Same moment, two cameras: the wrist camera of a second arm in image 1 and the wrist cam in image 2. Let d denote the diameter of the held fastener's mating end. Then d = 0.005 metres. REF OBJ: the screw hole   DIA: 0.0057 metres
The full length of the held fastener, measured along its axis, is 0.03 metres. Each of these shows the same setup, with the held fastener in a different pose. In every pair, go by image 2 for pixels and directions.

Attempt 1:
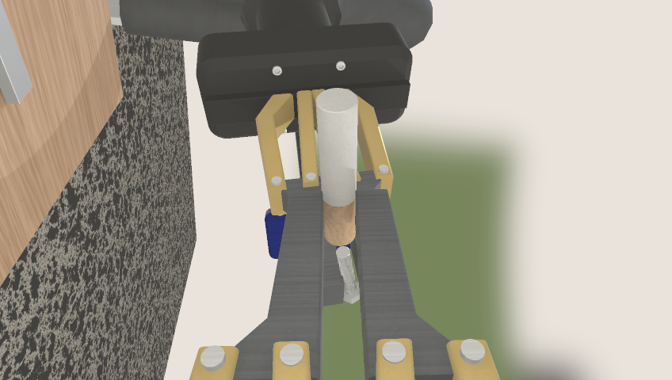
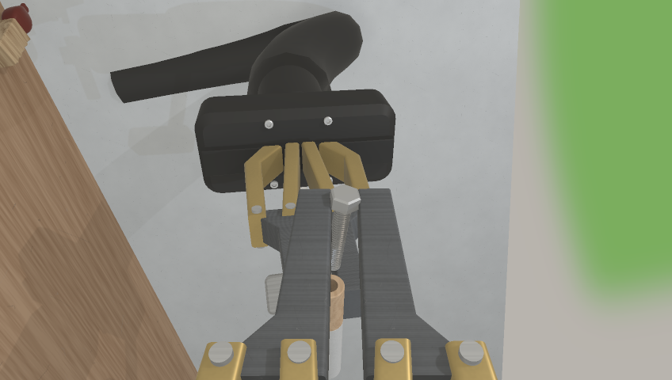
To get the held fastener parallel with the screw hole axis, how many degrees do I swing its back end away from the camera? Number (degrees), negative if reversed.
0

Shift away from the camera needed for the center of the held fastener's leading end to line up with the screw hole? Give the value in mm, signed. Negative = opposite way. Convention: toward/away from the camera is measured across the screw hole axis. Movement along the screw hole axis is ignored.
1

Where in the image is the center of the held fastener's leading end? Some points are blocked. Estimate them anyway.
(332, 265)

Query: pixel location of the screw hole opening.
(329, 285)

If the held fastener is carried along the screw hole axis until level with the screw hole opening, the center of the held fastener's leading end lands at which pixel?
(332, 286)

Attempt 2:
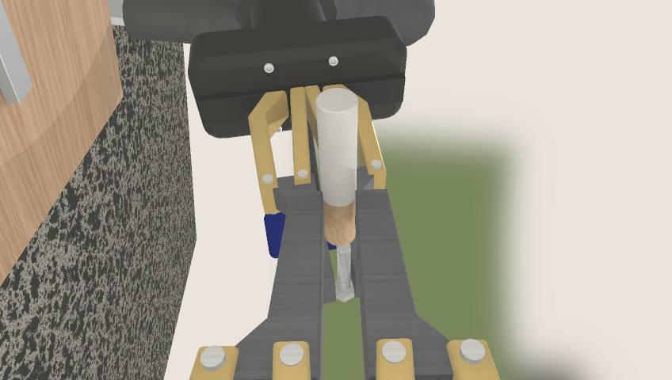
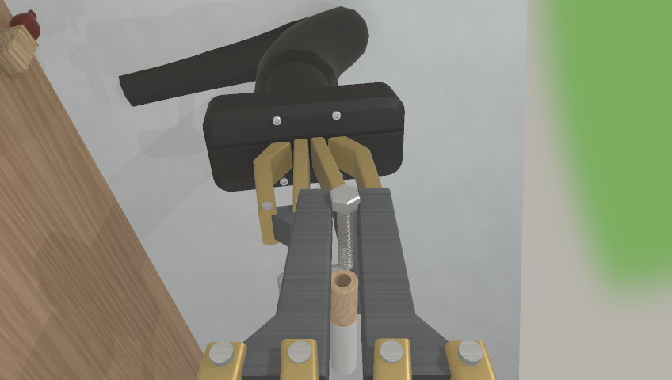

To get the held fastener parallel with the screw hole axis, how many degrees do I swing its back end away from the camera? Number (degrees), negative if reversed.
0

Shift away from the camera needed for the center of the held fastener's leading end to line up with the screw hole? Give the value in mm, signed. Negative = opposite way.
0

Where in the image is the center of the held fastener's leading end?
(346, 265)

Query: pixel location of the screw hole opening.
(342, 280)

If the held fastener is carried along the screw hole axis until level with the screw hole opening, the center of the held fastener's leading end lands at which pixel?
(346, 279)

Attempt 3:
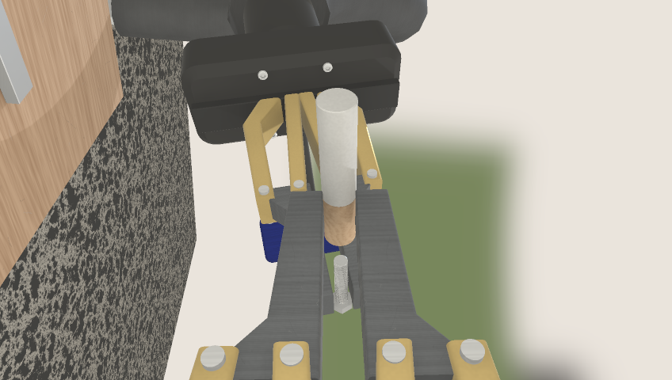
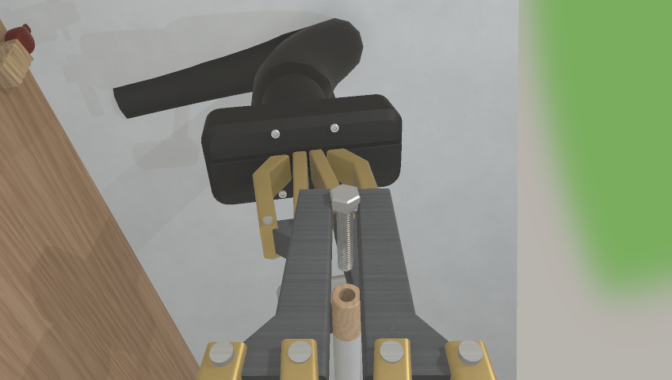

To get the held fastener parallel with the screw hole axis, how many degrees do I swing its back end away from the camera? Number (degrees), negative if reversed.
0

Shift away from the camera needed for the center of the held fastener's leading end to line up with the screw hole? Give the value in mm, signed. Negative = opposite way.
-3

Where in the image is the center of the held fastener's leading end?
(345, 266)

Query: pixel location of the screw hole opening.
(346, 294)

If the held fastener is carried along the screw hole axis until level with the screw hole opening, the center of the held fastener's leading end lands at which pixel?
(345, 288)
